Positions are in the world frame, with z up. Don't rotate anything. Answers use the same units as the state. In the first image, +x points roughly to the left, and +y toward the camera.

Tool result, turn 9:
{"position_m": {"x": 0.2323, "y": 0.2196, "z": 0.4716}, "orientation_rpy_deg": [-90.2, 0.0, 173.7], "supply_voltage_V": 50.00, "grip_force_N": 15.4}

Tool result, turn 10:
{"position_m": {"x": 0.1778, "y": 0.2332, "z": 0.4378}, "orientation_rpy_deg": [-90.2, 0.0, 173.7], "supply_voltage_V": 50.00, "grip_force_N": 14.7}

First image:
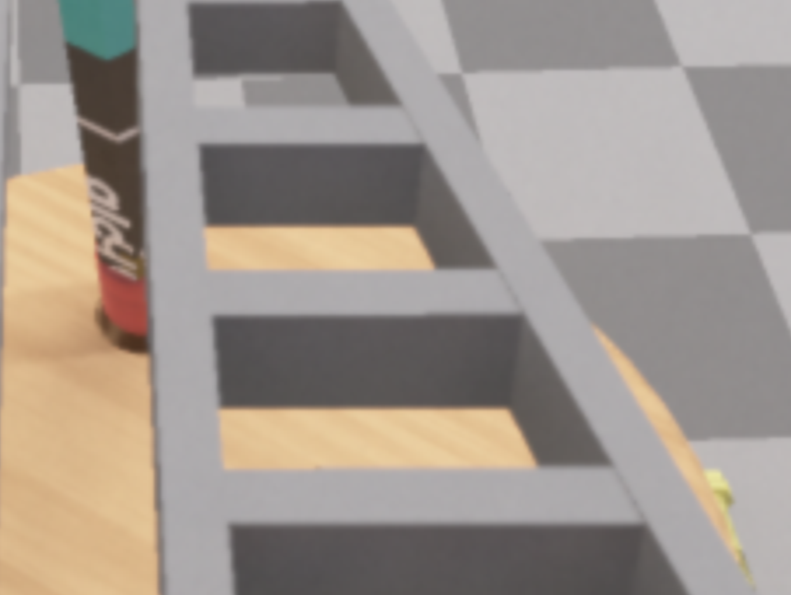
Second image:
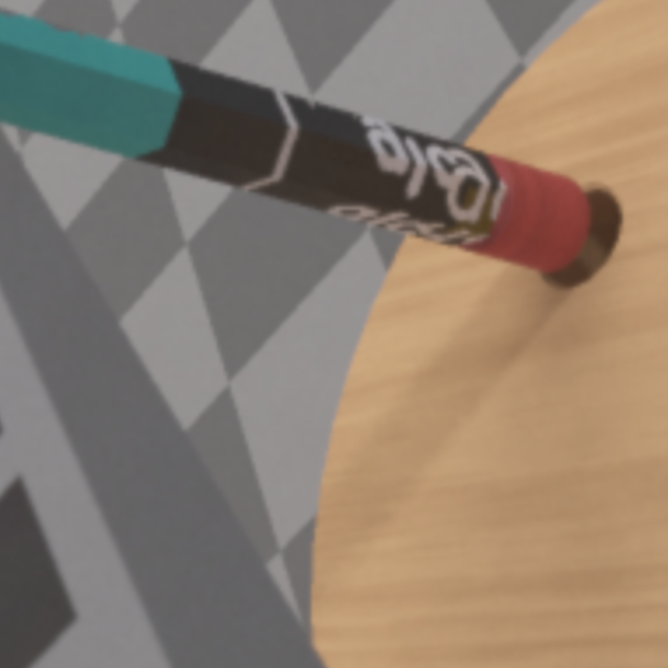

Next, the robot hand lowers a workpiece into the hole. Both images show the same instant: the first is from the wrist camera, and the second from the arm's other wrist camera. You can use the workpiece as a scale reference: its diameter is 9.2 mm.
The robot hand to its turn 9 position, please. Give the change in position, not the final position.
{"x": 0.0545, "y": -0.0136, "z": 0.0338}
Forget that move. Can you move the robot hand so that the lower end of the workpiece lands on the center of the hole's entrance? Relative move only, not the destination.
{"x": 0.0000, "y": 0.0000, "z": -0.0022}
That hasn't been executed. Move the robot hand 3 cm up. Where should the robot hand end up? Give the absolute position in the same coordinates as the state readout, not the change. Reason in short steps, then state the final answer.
Now at {"x": 0.1778, "y": 0.2332, "z": 0.4378}
Move by {"x": 0.0000, "y": 0.0000, "z": 0.0300}
x: 0.1778 + 0.0000 = 0.1778
y: 0.2332 + 0.0000 = 0.2332
z: 0.4378 + 0.0300 = 0.4678
Answer: {"x": 0.1778, "y": 0.2332, "z": 0.4678}
